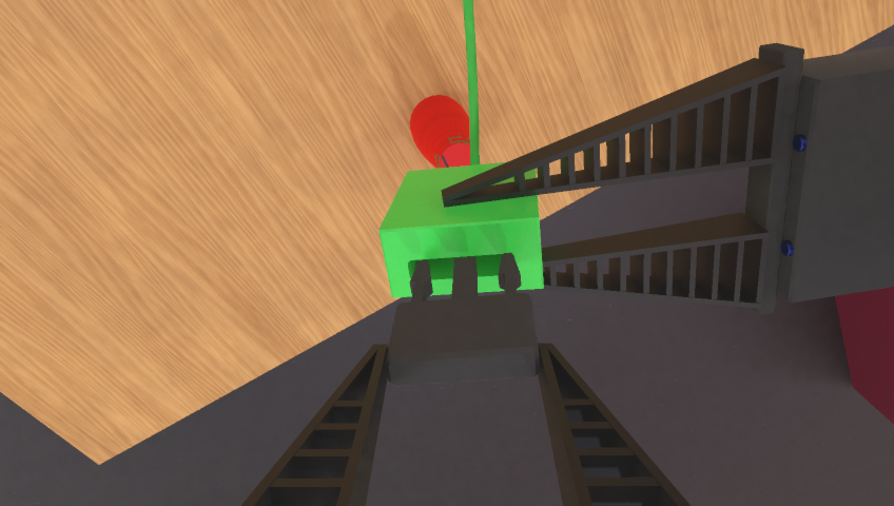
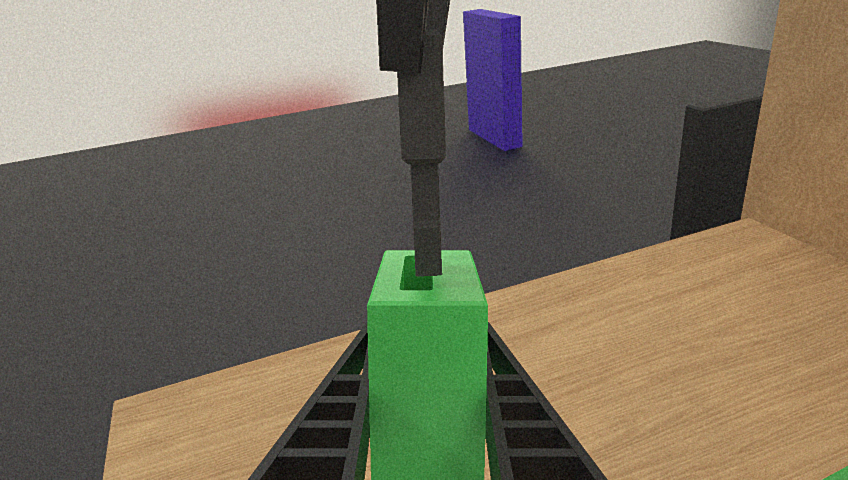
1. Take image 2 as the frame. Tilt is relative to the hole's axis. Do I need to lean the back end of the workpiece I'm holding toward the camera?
No.

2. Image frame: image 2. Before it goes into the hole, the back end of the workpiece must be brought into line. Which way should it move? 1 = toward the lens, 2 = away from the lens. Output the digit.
2

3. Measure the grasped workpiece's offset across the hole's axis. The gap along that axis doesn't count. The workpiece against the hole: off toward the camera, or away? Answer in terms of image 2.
toward the camera

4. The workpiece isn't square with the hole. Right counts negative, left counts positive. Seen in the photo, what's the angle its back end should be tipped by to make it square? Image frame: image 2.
-2°

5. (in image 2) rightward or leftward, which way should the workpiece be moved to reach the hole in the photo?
leftward
